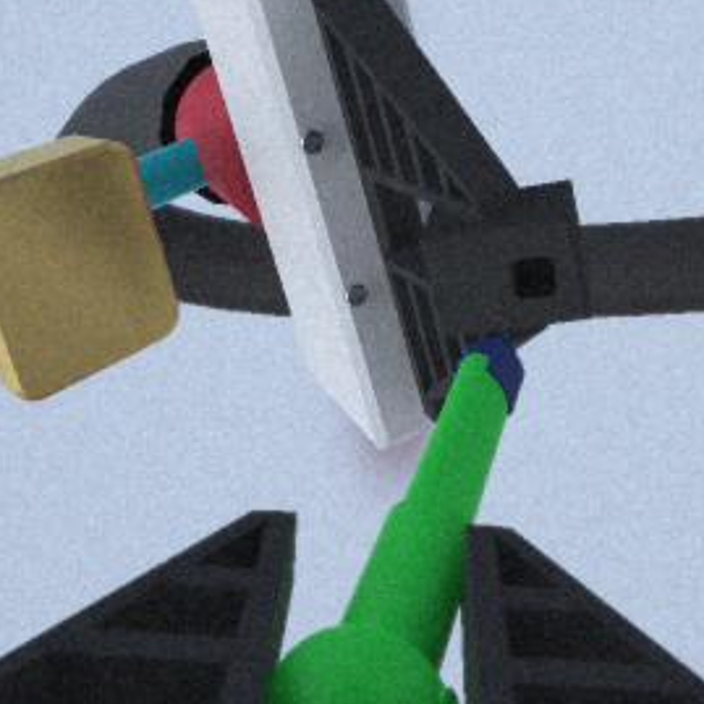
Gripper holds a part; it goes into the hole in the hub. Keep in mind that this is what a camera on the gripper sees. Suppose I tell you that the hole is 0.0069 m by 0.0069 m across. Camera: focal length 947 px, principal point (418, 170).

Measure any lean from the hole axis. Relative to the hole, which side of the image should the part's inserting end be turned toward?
Left
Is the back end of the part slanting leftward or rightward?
It slants leftward.
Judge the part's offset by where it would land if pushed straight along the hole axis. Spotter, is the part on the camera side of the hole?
Yes
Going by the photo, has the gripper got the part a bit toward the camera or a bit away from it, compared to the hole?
A bit toward the camera, 1.1 mm.
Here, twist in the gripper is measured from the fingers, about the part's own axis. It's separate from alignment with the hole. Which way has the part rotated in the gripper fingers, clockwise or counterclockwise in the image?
Counterclockwise
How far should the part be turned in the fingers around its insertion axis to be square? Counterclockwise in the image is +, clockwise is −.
-30.5°
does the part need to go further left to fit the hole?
no
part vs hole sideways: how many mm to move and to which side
3.8 mm, right
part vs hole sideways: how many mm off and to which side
3.8 mm, left
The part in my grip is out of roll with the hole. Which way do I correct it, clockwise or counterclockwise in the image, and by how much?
Clockwise, by 12.8°.
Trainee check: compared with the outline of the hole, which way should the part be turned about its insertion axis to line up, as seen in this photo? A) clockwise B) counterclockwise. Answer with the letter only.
A
